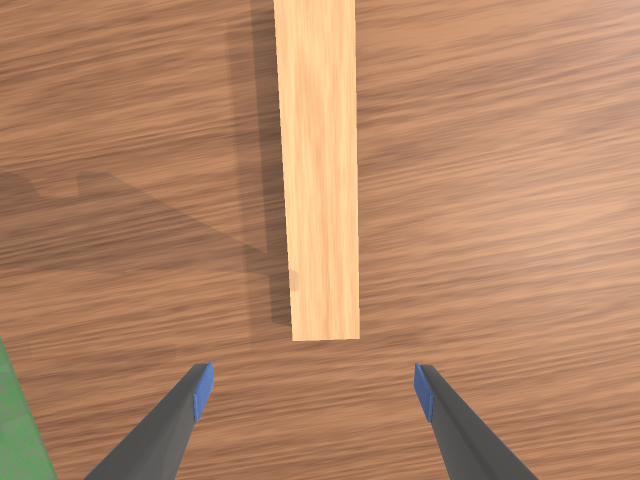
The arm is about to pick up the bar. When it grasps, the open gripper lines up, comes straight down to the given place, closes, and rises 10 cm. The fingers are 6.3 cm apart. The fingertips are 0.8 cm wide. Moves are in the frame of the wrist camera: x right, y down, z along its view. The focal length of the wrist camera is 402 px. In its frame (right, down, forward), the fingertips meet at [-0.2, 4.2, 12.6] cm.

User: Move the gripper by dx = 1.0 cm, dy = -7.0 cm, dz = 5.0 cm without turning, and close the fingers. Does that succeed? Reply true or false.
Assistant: true

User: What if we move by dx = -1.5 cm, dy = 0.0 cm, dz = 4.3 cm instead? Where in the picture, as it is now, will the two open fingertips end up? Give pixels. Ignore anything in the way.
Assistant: [203, 339] and [353, 340]

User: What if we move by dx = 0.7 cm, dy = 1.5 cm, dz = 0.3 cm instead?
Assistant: [237, 417] and [434, 418]

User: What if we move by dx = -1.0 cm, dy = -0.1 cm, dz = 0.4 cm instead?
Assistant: [186, 366] and [381, 367]

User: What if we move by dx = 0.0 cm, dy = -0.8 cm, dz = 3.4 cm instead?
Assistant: [236, 325] and [394, 326]

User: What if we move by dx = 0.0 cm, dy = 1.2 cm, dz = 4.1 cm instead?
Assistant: [238, 370] and [390, 371]

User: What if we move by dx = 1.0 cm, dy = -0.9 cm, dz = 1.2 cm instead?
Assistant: [252, 335] and [436, 337]

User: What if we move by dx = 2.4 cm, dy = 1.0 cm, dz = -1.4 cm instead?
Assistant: [284, 426] and [509, 427]

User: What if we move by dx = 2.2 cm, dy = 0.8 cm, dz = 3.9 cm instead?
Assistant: [291, 361] and [445, 362]
